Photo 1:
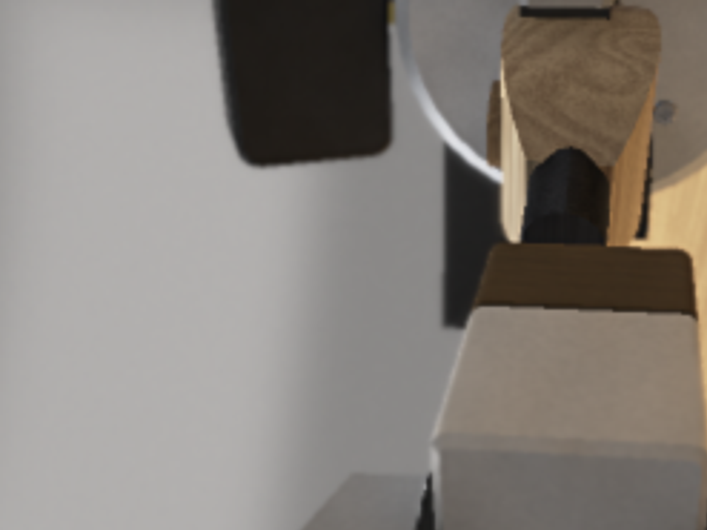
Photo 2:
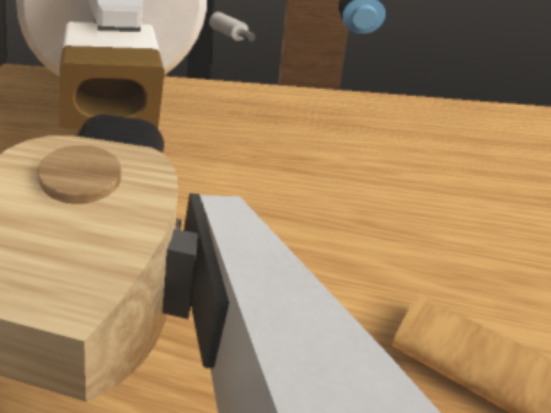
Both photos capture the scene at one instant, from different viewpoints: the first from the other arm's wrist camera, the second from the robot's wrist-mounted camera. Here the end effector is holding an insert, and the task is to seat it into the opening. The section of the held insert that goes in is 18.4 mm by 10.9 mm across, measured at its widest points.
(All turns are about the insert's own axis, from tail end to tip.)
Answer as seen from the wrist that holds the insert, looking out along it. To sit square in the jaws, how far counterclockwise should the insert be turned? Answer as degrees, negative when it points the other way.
-3
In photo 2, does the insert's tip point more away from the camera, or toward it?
away
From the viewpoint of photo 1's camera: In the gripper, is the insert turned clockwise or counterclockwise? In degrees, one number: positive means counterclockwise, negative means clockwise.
-3
